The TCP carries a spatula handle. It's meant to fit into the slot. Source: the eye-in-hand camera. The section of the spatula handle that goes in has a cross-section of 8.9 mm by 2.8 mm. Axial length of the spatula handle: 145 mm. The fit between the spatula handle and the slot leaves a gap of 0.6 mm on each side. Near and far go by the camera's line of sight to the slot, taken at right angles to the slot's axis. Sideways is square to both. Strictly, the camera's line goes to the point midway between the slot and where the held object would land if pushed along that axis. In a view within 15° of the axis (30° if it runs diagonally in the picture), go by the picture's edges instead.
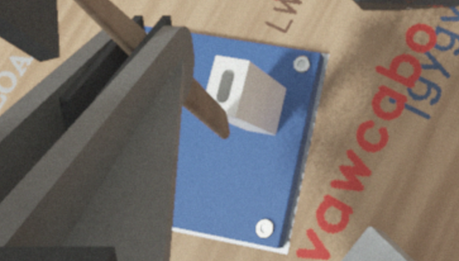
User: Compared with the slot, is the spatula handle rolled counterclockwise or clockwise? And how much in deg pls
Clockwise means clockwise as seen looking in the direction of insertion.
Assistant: counterclockwise, 25°
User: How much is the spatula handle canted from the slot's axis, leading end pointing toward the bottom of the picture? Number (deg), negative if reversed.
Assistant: 7
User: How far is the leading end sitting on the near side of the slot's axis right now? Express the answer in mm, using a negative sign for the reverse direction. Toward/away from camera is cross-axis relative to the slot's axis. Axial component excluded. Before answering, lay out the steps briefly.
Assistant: Leading end at (226, 126), slot at (225, 85)
Gap along the axis ≈ 1.1 mm
Pushed straight in, it lands at (227, 127)
Its miss has a component of 21.4 px to the near side
Scale that way ≈ 3.23 px/mm
Offset = 21.4 / 3.23 = 6.6 mm
Answer: 6.6
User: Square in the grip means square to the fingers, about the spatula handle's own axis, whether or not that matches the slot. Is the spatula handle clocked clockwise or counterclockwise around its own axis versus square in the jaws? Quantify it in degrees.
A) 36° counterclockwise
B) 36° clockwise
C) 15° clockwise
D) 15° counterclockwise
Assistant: D
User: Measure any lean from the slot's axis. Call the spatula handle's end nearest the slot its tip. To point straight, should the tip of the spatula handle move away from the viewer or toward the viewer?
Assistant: toward
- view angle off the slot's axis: 23°
